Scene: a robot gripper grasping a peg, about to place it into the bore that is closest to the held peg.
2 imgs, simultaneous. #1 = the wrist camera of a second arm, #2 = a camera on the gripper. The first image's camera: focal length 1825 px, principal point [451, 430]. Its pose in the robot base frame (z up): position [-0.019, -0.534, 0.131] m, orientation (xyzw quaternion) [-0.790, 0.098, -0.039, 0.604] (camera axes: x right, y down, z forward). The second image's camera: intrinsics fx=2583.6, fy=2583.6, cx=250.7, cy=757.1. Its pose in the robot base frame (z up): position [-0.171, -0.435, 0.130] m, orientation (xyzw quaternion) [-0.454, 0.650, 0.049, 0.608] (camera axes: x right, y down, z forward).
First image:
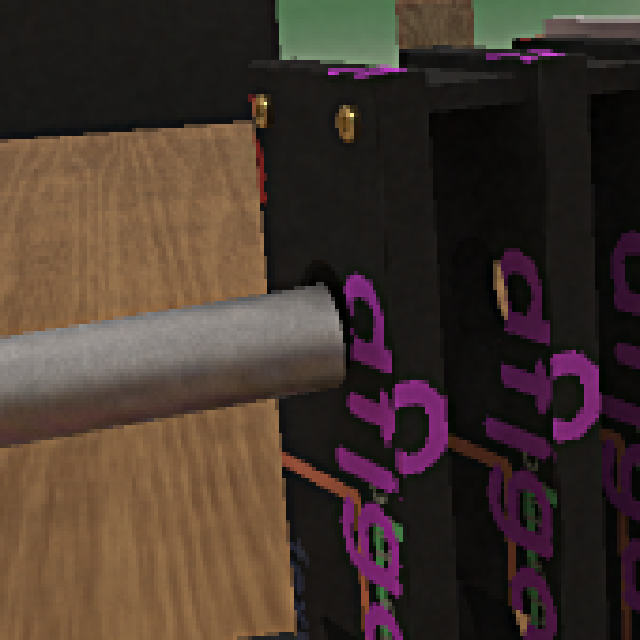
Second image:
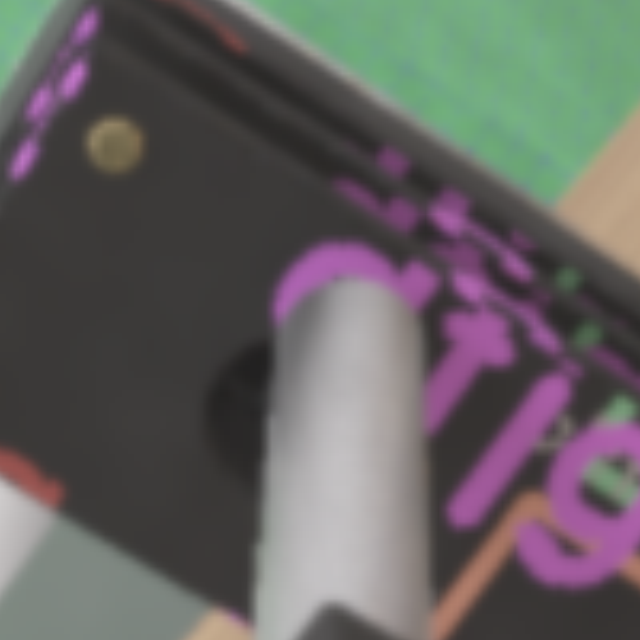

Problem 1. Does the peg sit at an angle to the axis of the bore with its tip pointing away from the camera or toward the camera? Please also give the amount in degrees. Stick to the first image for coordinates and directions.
10° toward

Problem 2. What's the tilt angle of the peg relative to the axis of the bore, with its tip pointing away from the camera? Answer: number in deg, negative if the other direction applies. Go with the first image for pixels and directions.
-10

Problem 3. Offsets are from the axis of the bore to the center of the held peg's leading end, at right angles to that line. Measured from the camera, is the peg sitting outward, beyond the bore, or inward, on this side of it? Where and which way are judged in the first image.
Inward
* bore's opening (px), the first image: [325, 319]
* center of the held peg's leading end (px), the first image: [329, 335]
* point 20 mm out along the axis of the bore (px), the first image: [167, 346]
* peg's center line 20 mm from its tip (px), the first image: [157, 365]
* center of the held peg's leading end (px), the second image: [350, 347]
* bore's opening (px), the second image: [288, 420]
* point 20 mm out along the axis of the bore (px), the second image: [295, 507]
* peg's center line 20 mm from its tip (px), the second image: [346, 471]
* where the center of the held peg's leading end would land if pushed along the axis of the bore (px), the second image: [347, 333]
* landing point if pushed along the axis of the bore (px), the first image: [358, 330]

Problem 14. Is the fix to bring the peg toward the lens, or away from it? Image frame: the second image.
Away from the lens, 6.8 mm.

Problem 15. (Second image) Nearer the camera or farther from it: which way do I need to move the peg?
Farther from it.
